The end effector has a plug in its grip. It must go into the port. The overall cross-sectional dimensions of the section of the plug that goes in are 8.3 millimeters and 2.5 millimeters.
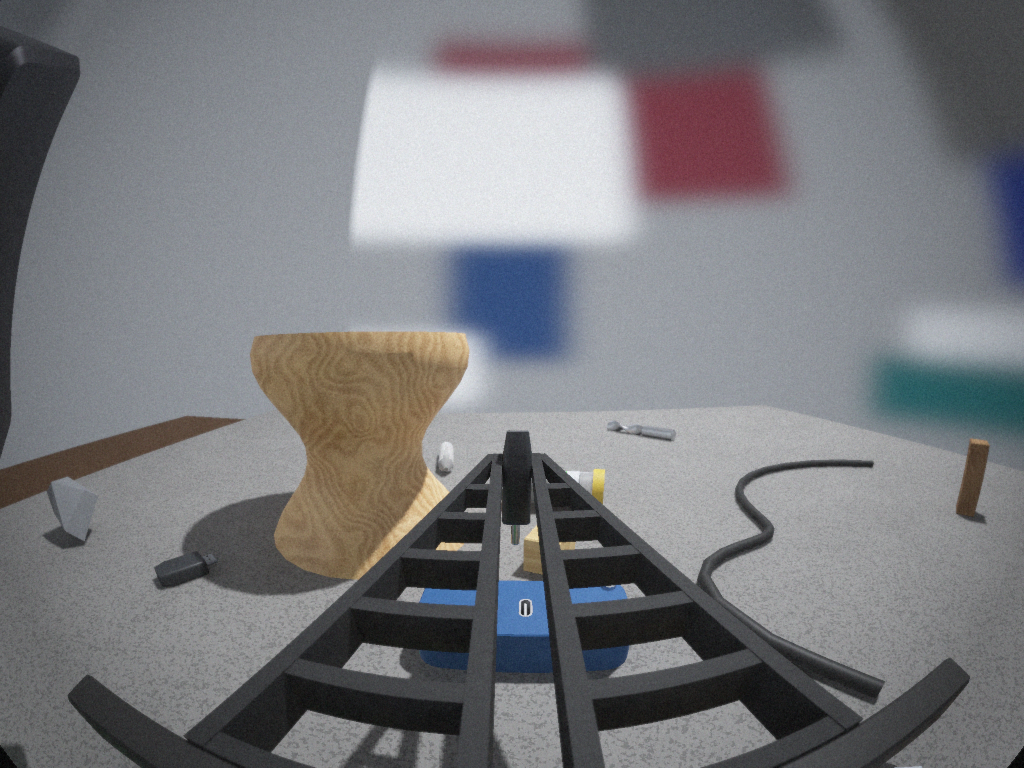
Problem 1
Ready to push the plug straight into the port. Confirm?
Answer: Not yet. Swing the plug's back end 10.3° toward the camera, pivoting on its lower end. Roll it 2.4° clockwise, as seen from its back end. Shift the plug 3.5 mm right and 4.3 mm away from the camera. Then slide it straight in.
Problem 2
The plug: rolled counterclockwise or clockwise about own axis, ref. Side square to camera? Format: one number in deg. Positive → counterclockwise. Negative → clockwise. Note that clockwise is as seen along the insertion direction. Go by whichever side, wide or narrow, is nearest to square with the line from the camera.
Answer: 1.2
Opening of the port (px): (525, 607)
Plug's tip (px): (515, 540)
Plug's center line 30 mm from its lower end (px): (517, 442)
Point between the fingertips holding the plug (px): (516, 459)
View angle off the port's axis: 51.7°
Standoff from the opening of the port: 29.4 mm
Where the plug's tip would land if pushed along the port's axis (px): (514, 615)
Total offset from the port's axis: 5.6 mm
